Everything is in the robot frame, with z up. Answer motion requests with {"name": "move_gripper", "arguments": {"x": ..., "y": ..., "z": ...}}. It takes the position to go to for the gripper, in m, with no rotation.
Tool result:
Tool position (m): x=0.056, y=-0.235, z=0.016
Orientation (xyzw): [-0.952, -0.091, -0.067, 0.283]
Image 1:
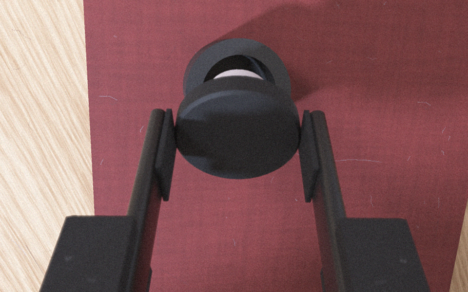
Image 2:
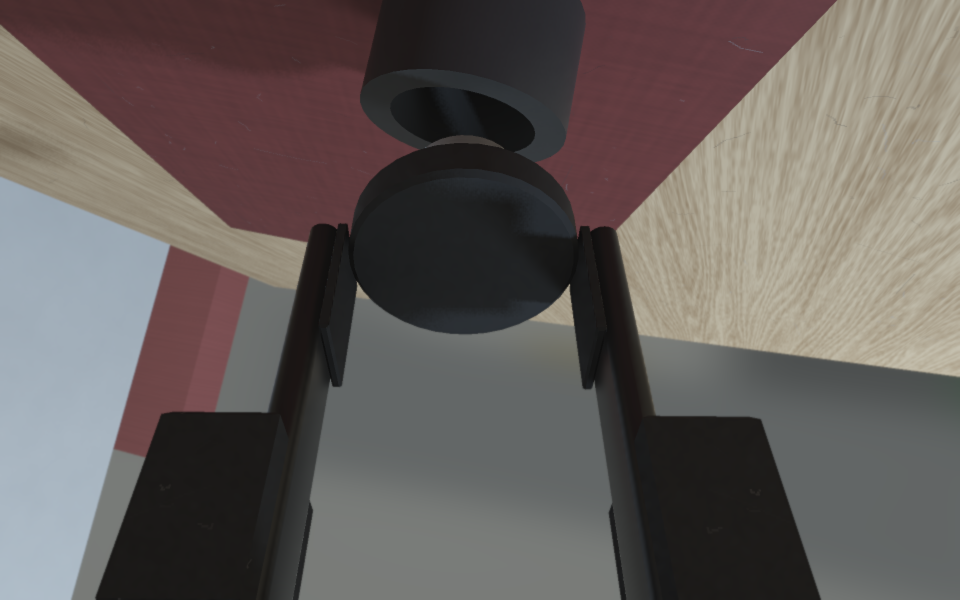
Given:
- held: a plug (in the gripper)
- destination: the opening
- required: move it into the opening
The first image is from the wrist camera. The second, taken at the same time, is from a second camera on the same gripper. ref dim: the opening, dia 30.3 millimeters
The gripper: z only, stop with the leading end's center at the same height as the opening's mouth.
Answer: {"name": "move_gripper", "arguments": {"x": 0.056, "y": -0.235, "z": 0.004}}
